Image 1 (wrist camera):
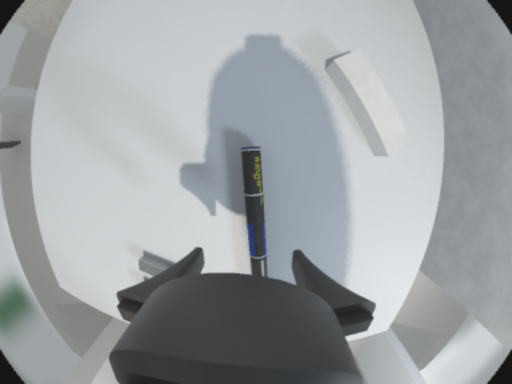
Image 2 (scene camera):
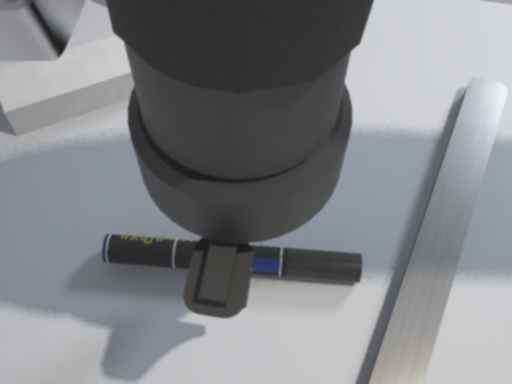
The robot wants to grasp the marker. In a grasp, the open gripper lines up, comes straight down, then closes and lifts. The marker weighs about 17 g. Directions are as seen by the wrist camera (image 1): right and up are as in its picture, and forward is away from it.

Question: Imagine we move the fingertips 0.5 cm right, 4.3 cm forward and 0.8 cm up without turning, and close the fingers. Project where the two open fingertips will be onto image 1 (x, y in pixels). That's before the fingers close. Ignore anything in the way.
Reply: (220, 233) and (288, 234)

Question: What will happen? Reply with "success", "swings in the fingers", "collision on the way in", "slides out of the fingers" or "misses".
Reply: success
